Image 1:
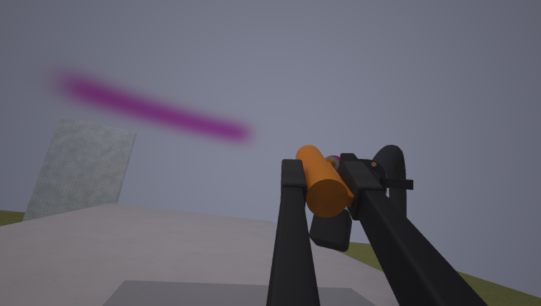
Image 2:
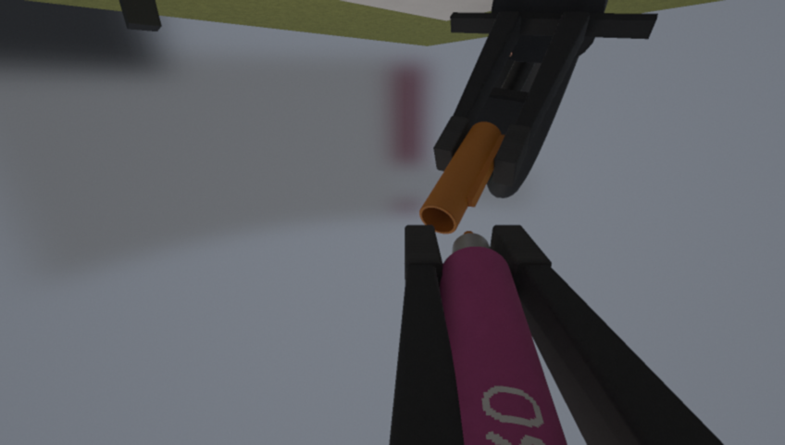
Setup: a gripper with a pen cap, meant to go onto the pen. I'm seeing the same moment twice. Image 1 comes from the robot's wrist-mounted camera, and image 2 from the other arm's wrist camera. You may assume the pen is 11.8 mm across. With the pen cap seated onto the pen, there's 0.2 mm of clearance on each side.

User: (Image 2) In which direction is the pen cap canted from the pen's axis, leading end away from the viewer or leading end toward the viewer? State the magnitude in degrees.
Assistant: Away, 24 degrees
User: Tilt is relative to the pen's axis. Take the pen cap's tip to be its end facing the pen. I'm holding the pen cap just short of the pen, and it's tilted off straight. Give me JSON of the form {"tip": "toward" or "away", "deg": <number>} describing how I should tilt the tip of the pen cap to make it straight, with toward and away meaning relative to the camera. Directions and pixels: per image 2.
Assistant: {"tip": "toward", "deg": 24}
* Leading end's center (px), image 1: (308, 157)
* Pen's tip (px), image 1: (328, 161)
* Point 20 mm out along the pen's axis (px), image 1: (323, 155)
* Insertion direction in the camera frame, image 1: [0.36, 0.20, 0.91]
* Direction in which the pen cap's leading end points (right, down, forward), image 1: [0.02, -0.26, 0.96]
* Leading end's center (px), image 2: (437, 220)
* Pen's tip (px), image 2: (468, 235)
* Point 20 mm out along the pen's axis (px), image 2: (465, 211)
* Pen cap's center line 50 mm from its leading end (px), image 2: (483, 140)
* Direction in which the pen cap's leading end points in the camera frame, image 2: [-0.47, 0.71, -0.53]
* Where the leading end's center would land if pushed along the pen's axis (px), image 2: (436, 234)
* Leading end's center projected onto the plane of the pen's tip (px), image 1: (312, 160)
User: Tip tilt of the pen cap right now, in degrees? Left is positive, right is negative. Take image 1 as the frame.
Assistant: +17°
